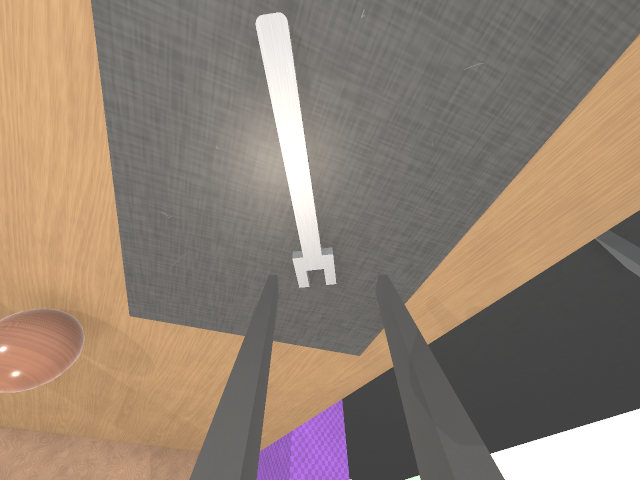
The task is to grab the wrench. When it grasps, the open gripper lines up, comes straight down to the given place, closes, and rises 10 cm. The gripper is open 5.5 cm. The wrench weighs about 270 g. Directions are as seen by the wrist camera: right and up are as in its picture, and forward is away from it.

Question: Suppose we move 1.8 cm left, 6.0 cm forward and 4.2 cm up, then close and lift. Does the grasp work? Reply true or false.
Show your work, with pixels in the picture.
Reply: Open fingertips: (268, 215) and (337, 216)
Their height above the table: 0.3 cm
Way in: clear.
The fingers overlap it by 0.6 cm from their tips.
Width at the pads: 1.7 cm
Once gripped, the pads press on it head-on.
Weight: about 270 g
Center of mass: (303, 201), 1.4 cm horizontally from the middle of where it's gripped
The pads can hold that.
Answer: true

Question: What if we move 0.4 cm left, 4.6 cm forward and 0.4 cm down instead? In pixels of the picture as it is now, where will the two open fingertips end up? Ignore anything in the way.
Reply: (282, 276) and (356, 276)

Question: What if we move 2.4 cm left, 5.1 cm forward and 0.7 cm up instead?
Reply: (257, 261) and (330, 261)

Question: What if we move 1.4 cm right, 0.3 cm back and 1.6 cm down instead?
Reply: (302, 312) and (403, 311)

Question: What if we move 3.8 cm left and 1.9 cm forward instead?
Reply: (222, 277) and (310, 276)
